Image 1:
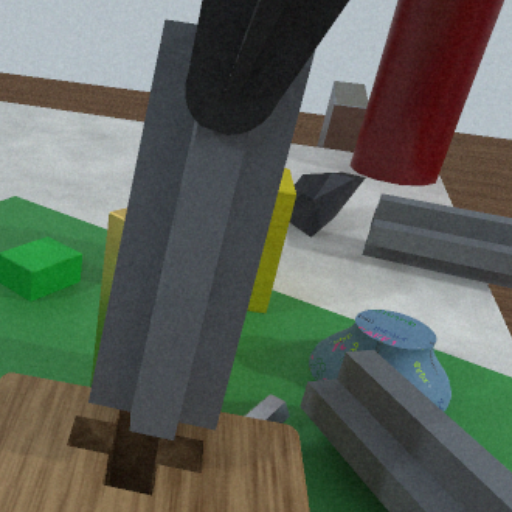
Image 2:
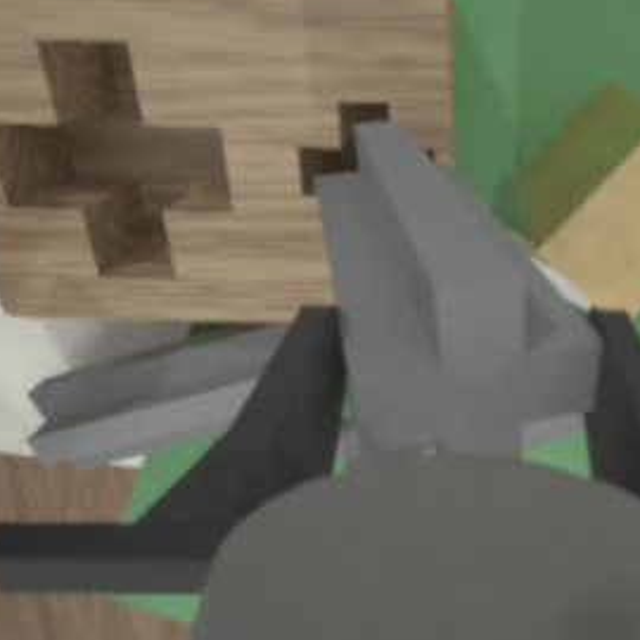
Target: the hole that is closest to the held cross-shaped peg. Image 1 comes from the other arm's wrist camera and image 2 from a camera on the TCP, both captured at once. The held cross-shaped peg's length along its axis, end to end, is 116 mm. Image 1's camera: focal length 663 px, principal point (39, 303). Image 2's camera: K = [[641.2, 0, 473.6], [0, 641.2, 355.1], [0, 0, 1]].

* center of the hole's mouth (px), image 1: (135, 443)
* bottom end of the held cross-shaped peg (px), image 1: (151, 407)
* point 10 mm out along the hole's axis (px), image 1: (139, 419)
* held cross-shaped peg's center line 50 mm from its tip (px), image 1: (185, 260)
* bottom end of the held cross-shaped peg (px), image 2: (384, 191)
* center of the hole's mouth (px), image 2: (367, 173)
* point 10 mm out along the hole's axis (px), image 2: (362, 180)
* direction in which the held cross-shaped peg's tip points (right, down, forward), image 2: [-0.26, -0.50, 0.83]
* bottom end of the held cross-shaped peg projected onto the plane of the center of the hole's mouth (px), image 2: (388, 183)
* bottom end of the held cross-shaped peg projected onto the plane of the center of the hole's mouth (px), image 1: (147, 432)
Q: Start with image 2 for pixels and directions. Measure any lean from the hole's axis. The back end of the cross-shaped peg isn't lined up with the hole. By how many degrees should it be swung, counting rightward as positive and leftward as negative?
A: -15°
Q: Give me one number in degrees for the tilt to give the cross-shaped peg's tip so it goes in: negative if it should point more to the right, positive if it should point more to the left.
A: -15°
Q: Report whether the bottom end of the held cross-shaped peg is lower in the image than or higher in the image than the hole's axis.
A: lower
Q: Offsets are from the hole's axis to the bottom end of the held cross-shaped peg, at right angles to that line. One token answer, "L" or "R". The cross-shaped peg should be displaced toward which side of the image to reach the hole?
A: L
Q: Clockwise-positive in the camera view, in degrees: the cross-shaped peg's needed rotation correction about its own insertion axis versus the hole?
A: 4°
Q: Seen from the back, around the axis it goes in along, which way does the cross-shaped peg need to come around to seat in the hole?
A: Clockwise
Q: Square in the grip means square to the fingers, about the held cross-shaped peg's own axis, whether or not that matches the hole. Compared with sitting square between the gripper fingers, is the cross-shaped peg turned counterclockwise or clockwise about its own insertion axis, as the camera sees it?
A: Counterclockwise
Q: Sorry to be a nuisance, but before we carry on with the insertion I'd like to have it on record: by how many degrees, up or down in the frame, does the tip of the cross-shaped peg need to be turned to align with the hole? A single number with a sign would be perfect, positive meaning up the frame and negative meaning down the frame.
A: -3°
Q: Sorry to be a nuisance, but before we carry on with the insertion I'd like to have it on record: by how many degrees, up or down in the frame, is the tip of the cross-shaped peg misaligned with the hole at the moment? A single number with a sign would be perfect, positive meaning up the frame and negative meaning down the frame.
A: +3°
